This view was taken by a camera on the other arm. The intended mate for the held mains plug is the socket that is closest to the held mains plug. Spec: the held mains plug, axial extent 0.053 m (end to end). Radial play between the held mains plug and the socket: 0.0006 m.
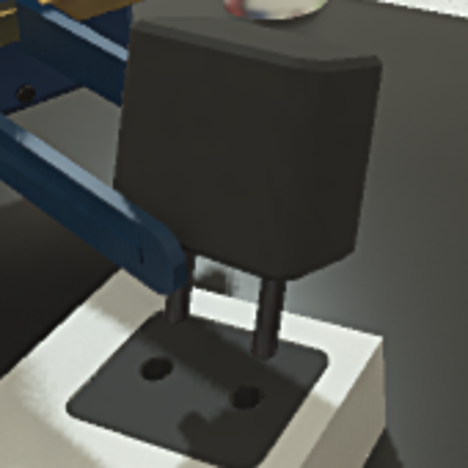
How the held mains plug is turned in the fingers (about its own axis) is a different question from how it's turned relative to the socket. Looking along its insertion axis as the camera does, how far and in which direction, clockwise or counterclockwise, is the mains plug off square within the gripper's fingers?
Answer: It's 13.0° counterclockwise off square in the fingers.
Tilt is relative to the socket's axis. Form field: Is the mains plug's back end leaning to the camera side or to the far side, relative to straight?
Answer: The back end leans 13.5° to the far side.
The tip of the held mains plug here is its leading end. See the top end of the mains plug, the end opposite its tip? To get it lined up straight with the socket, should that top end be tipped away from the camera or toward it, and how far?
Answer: Toward the camera, 13.5 degrees.
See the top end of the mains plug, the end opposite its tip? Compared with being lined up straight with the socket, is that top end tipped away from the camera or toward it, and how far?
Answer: Away from the camera, 13.5 degrees.
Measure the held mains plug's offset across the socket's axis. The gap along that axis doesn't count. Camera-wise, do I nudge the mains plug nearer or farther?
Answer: farther
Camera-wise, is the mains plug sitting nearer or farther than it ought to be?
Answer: nearer
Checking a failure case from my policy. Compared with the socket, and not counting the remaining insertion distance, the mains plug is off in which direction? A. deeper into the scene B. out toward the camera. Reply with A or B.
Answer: B
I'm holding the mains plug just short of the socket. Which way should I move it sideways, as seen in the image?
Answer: Left.
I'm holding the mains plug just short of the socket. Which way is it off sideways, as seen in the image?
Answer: Right.
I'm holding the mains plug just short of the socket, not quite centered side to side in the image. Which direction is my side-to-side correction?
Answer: Leftward.
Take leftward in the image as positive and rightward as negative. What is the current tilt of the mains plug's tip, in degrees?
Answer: 13.8°
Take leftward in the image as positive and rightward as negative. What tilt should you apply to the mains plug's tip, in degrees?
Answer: -13.8°
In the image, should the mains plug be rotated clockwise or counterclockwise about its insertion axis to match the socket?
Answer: counterclockwise
